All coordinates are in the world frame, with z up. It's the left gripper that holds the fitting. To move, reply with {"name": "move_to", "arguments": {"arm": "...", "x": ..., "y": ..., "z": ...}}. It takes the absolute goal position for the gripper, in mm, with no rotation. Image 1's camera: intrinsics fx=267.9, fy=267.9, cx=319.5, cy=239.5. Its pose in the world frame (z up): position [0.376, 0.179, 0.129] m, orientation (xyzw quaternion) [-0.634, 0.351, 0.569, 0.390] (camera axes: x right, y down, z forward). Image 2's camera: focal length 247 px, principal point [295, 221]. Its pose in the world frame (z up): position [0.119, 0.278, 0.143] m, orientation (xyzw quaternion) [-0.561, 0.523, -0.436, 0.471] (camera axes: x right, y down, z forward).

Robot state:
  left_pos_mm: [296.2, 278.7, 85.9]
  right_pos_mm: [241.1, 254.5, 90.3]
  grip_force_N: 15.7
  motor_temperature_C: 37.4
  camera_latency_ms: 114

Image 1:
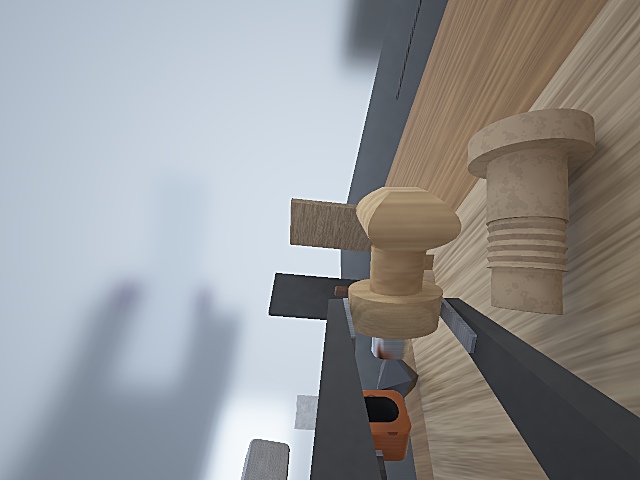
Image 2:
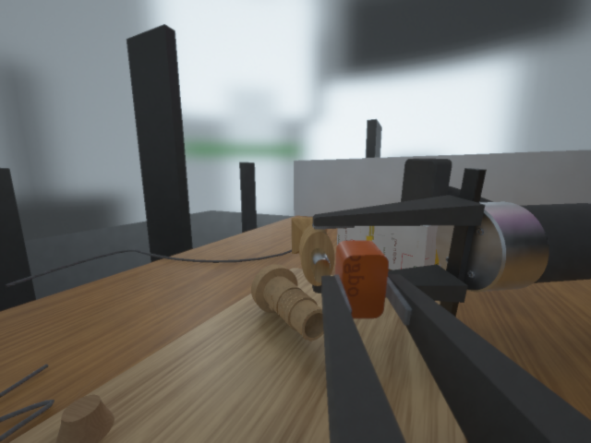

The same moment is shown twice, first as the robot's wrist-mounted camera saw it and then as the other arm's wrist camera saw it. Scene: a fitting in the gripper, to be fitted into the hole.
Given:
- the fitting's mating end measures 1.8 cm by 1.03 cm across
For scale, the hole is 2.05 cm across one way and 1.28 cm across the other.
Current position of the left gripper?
[296.2, 278.7, 85.9]
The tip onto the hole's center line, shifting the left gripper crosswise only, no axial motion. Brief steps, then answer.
Now at [296.2, 278.7, 85.9]
Move by [0.3, -15.1, 8.1]
x: 296.2 + 0.3 = 296.5
y: 278.7 - 15.1 = 263.6
z: 85.9 + 8.1 = 94.0
Answer: {"name": "move_to", "arguments": {"arm": "left", "x": 296.5, "y": 263.6, "z": 94.0}}
